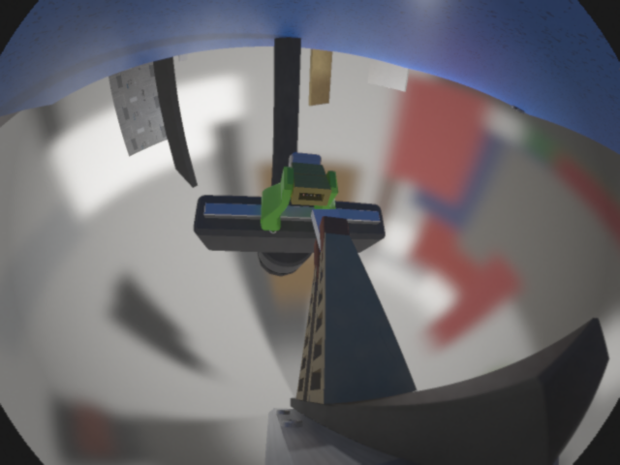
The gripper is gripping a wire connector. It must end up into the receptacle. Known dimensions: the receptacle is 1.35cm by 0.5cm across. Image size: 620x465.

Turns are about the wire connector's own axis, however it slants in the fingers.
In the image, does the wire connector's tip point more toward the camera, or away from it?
away
